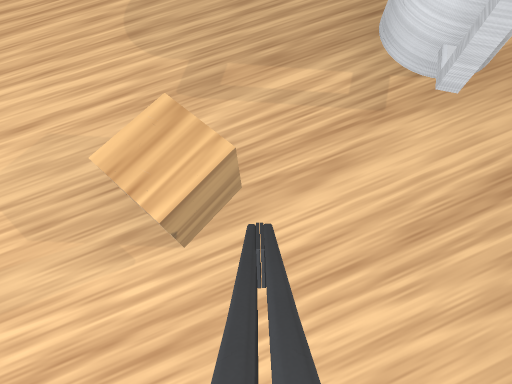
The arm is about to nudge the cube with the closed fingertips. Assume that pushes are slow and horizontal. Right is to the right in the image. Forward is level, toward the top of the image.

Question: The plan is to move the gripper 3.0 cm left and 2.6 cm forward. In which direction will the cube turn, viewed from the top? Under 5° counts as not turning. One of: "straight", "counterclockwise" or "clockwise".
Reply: straight
